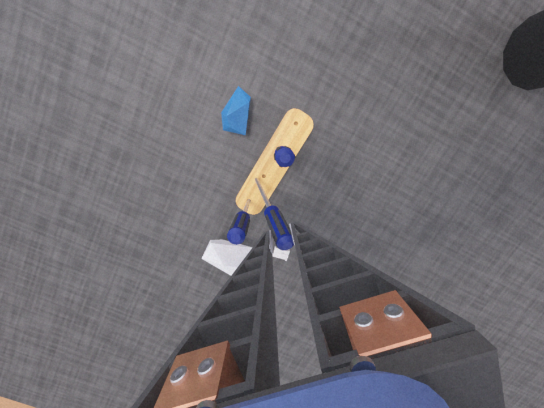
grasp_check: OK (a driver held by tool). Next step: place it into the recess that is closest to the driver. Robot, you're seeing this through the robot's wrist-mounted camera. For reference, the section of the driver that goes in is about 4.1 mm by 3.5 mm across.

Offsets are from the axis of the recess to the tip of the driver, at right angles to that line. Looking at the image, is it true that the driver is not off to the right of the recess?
Yes

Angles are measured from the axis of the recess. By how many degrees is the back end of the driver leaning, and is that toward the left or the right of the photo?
14°, toward the right.

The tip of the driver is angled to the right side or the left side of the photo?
It is angled to the left side.

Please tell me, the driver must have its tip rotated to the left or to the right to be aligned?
To the right.

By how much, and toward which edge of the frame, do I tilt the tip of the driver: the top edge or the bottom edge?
15° toward the bottom edge

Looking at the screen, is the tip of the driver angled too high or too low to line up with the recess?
Too high
